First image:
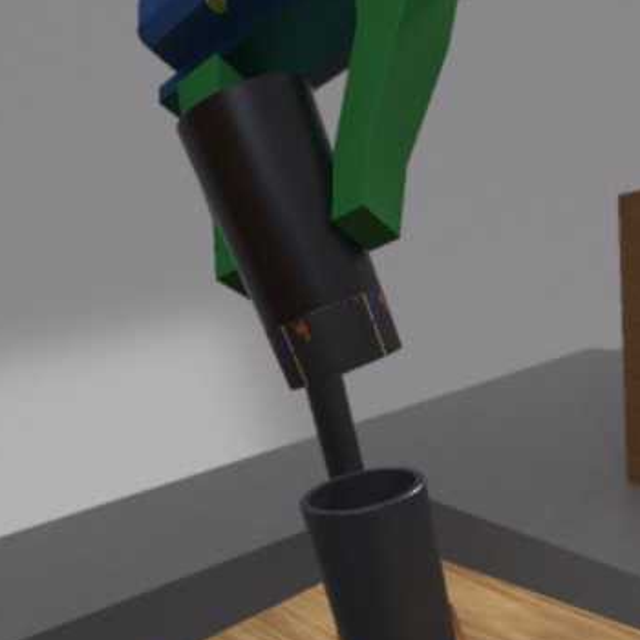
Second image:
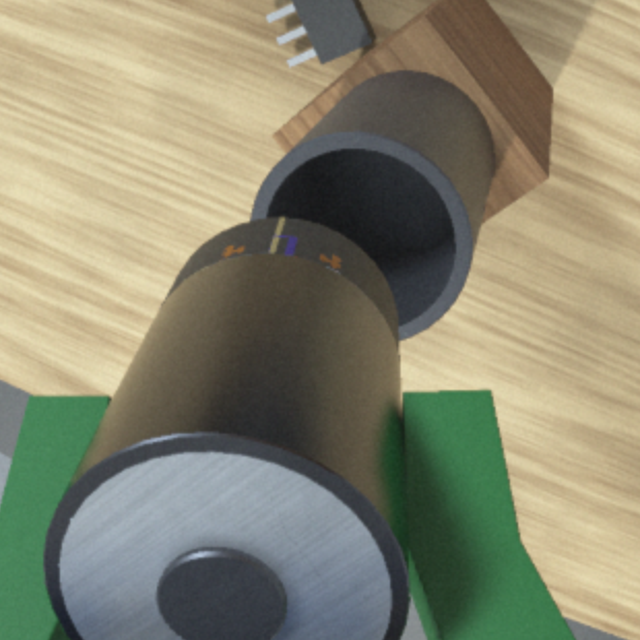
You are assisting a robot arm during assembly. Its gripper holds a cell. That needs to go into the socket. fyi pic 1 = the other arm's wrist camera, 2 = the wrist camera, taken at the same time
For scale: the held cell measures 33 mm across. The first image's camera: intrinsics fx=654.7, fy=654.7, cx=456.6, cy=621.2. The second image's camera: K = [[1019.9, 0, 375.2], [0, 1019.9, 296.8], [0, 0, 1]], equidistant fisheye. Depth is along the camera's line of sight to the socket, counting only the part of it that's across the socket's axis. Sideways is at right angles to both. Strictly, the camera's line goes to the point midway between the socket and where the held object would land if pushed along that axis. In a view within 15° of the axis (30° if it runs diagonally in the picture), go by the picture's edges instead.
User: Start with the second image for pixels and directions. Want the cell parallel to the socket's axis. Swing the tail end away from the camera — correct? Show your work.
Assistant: Tip at (281, 329)
50 mm back along its center line: (237, 528)
If it were straight, that would be at (154, 536)
The difference has a component of 43.1 px towards the camera
At about 7.54 px/mm, that's 43.1 / 7.54 = 5.7 mm
Its tail end leans asin(5.7 / 50) = 7° that way, so its tip points away from the camera
Final answer: Yes

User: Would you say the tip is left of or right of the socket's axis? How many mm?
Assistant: Left, 3.4 mm

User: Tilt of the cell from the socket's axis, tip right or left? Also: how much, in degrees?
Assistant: Left, 8 deg

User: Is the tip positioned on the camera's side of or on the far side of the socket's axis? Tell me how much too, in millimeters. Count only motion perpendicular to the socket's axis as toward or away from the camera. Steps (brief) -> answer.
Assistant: The second image: tip at (281, 329), socket at (358, 243)
The first image: tip at (346, 369), socket at (362, 488)
Let g be the gap along the axis, d the offset away from the second image's camera, and s the offset to the right in the second image
s ≈ -3.4 mm
In the second image it looks 15.8 mm out along the axis: 0.39 g + 0.92 d + 0.02 s = 15.8
In the first image it looks 32.2 mm out along the axis: 0.95 g + 0.11 d + 0.28 s = 32.2
Solving: g = 34.6 mm, d = 2.6 mm
Final answer: Far side, 2.6 mm
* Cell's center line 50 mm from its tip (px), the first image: (264, 160)
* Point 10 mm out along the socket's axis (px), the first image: (354, 456)
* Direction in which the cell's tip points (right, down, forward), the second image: [0.00, -0.36, 0.93]
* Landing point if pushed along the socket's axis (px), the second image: (333, 245)
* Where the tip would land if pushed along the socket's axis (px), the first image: (374, 488)
